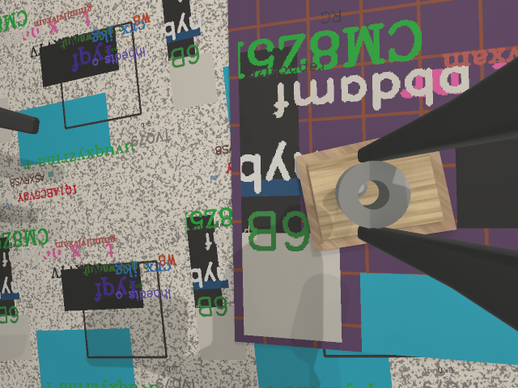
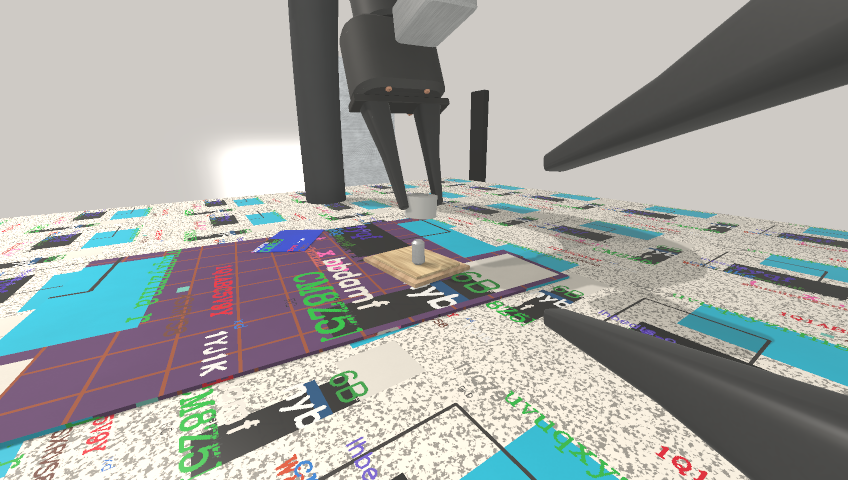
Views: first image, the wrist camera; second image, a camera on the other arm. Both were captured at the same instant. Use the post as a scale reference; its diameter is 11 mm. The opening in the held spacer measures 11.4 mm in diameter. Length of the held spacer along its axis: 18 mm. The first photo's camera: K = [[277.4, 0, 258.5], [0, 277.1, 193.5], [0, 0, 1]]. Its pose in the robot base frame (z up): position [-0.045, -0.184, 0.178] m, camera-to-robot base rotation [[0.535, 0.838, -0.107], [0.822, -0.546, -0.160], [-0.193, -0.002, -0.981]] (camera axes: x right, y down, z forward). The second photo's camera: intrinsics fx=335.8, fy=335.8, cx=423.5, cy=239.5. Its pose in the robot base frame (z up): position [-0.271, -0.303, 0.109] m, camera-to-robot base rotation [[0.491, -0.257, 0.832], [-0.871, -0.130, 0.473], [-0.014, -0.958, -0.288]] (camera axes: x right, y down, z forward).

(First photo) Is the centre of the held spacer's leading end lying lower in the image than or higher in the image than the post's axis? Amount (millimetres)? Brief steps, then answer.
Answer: Leading end at (365, 192), post at (357, 186)
Gap along the axis ≈ 20.4 mm
Pushed straight on, it lands at (358, 192)
Its miss has a component of 6.0 px toward the bottom of the picture
Scale that way ≈ 1.93 px/mm
Offset = 6.0 / 1.93 = 3.1 mm
Final answer: lower, 3.1 mm
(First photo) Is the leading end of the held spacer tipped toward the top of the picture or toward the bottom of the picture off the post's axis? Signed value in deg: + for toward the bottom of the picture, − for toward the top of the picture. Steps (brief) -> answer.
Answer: Leading end at (365, 192)
10 mm back along its center line: (369, 193)
If it were straight, that would be at (369, 192)
The difference has a component of 1.5 px toward the bottom of the picture
At about 2.43 px/mm, that's 1.5 / 2.43 = 0.6 mm
Its back end leans asin(0.6 / 10) = 3° that way, so its leading end points toward the top of the picture
Final answer: -3
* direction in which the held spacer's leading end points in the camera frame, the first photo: [0.20, -0.06, 0.98]
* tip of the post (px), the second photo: (418, 240)
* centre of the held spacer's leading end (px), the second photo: (420, 216)
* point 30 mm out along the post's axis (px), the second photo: (417, 205)
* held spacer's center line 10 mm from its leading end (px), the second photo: (421, 204)
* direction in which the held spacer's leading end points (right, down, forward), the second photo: [-0.04, 0.96, 0.26]
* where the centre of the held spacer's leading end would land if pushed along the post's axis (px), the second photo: (421, 239)
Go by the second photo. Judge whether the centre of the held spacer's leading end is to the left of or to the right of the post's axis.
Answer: right
